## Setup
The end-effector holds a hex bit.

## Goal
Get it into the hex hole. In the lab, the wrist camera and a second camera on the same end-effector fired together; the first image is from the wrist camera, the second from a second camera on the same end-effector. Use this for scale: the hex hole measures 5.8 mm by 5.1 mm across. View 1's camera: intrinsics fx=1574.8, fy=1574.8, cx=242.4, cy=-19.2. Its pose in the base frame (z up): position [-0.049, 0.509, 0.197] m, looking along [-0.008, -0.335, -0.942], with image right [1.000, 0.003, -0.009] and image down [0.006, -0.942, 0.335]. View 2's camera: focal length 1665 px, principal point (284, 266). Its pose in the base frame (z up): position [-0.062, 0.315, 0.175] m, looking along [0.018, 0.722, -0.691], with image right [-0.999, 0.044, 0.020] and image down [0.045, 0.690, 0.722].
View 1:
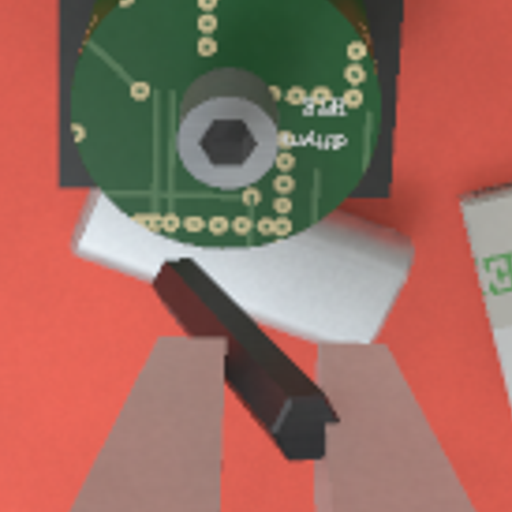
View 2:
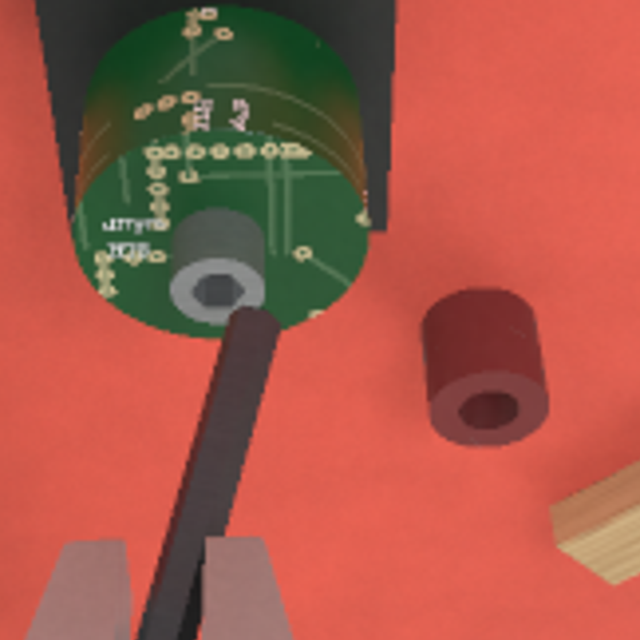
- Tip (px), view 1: (177, 282)
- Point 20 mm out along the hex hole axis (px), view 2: (216, 445)
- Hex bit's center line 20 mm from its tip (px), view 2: (202, 511)
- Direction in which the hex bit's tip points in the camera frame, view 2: [0.24, -0.86, 0.45]
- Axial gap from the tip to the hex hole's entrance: 12 mm
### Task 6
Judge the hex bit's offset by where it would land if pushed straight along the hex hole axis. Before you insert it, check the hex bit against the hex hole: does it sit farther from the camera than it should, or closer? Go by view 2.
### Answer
Closer
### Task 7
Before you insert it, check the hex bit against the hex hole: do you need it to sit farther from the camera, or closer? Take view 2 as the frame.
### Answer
Farther
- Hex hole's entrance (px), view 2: (217, 291)
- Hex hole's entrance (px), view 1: (227, 143)
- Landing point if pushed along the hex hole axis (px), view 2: (255, 230)
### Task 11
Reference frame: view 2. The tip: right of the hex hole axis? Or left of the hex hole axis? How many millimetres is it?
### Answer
Right, 4 mm
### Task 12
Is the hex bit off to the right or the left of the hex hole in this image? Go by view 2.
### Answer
The right
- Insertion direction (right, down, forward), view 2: [-0.02, -0.72, 0.69]
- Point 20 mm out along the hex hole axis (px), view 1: (223, 243)
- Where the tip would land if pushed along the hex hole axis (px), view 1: (183, 222)
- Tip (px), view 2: (256, 316)
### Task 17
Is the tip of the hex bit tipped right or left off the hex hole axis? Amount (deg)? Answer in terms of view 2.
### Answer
Right, 15°
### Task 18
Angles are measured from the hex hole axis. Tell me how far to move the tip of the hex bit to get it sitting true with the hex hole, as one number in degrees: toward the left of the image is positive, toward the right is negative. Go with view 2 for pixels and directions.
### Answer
15°
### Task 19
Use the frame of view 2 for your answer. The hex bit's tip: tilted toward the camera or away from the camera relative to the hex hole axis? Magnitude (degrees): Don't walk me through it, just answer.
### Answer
Toward, 17°
